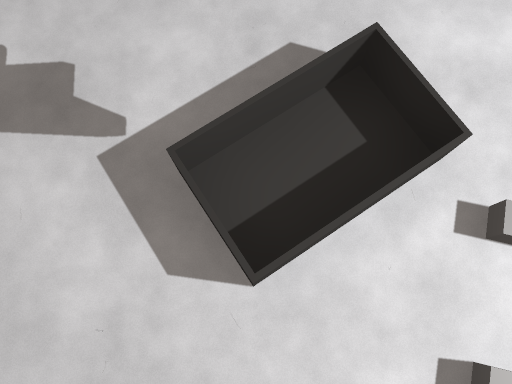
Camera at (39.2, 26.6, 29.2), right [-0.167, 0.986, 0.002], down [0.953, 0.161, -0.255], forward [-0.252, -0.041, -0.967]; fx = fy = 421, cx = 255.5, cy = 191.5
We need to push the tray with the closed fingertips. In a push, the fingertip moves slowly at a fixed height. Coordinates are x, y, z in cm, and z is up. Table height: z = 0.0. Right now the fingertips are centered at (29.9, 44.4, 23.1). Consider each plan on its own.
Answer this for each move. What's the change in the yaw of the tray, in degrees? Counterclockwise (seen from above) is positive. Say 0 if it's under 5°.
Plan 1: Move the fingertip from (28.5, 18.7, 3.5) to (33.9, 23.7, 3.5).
26
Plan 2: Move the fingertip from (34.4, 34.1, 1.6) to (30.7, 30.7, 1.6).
0
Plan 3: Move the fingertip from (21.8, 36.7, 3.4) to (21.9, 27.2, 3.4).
32
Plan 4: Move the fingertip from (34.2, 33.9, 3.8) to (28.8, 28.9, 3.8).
0
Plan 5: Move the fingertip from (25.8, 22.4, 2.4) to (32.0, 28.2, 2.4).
35
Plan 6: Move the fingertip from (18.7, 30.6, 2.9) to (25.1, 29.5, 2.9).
-18
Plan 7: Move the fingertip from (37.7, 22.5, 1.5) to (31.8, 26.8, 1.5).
0
